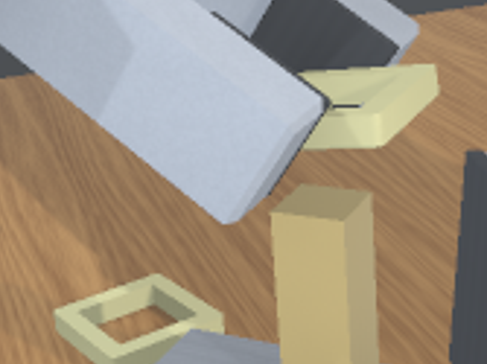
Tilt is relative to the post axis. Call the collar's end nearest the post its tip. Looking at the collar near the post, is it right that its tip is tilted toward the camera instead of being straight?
Yes

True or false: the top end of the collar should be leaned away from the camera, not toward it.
False

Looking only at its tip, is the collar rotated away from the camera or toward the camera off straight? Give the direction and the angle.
Toward the camera, 3°

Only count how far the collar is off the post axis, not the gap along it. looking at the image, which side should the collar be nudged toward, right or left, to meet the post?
left

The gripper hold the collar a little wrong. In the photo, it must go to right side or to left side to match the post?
Left side

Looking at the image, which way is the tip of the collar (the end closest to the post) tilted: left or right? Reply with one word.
right

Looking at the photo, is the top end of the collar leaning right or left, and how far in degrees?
Left, 6°

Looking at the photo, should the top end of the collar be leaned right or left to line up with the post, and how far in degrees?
Right, 6°
